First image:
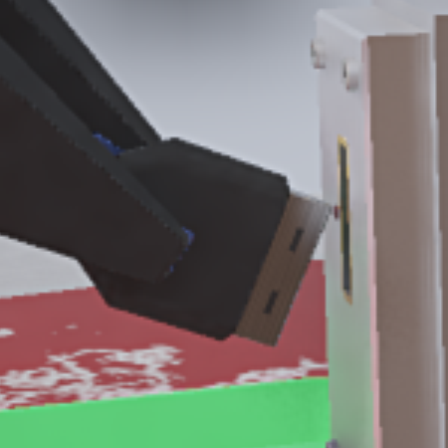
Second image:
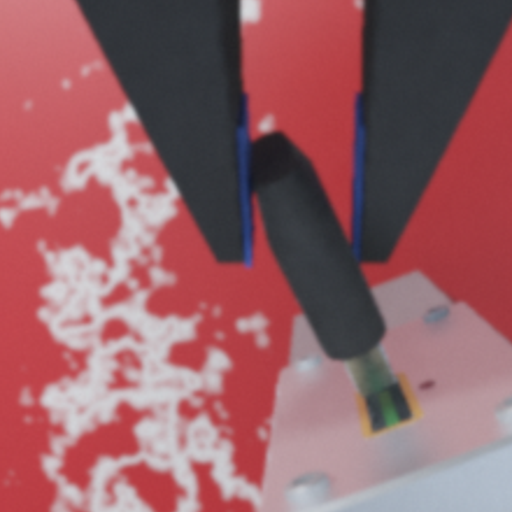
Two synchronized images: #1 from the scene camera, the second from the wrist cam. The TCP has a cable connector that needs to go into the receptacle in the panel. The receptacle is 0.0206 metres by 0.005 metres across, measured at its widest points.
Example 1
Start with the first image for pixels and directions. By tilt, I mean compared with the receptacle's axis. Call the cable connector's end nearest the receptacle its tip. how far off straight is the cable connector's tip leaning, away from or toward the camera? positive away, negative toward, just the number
+10°

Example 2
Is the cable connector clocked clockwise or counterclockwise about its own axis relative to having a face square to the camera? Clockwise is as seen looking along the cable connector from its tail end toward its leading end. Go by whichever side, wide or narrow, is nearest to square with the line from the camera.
clockwise

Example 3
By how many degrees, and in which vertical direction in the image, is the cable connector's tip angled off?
23° down

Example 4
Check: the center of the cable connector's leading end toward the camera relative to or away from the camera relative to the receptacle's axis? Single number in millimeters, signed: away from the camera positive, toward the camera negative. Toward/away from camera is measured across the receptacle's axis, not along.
+1.2

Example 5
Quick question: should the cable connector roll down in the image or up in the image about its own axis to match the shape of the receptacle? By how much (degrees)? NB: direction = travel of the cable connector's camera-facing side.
0°

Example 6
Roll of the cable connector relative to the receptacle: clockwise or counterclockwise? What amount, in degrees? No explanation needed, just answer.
0°
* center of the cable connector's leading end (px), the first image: [300, 273]
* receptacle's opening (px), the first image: [345, 220]
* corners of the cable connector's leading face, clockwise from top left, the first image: [324, 200], [333, 207], [275, 348], [267, 340]
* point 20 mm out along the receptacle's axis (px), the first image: [193, 232]
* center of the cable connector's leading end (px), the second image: [361, 344]
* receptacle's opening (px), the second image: [385, 402]
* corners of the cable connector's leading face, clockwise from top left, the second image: [330, 310], [362, 296], [398, 383], [361, 399]
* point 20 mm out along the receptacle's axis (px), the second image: [327, 247]
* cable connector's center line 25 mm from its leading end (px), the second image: [281, 180]
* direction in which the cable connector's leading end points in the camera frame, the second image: [0.39, 0.82, 0.42]
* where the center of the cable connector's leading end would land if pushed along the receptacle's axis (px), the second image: [379, 389]
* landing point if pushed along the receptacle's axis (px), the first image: [347, 269]
